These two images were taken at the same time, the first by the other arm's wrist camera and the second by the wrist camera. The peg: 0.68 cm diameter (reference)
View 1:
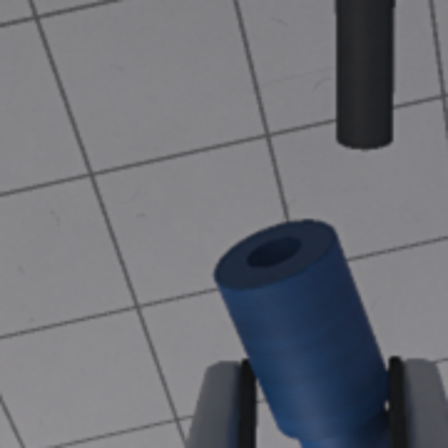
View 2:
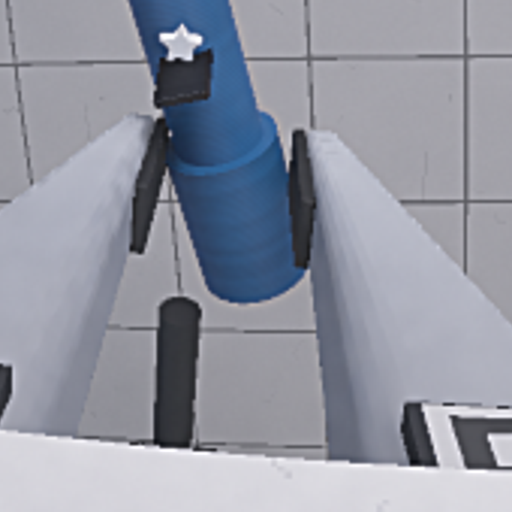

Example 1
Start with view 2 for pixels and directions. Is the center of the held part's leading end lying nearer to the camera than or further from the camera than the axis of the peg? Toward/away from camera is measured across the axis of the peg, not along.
nearer
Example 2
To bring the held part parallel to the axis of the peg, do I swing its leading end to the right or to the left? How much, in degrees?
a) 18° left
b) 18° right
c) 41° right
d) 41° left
a
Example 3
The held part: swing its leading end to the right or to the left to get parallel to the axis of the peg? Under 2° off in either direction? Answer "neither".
left
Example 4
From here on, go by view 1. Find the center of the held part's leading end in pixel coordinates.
[273, 252]
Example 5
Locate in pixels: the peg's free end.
[364, 139]
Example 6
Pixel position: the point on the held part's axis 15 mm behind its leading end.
[313, 352]
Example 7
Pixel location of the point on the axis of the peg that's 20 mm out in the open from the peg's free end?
[364, 286]
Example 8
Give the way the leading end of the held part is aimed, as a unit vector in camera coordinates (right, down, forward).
[-0.31, -0.81, -0.49]
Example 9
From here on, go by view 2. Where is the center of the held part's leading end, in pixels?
[257, 268]
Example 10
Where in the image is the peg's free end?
[179, 310]
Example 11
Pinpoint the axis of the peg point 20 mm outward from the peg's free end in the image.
[186, 209]
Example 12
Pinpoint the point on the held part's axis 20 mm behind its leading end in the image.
[224, 157]
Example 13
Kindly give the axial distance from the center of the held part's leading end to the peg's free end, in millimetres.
13.2 mm
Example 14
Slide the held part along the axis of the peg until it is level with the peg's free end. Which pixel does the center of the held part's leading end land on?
[249, 333]
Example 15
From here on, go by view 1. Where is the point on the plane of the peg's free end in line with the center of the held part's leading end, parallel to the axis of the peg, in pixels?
[270, 151]
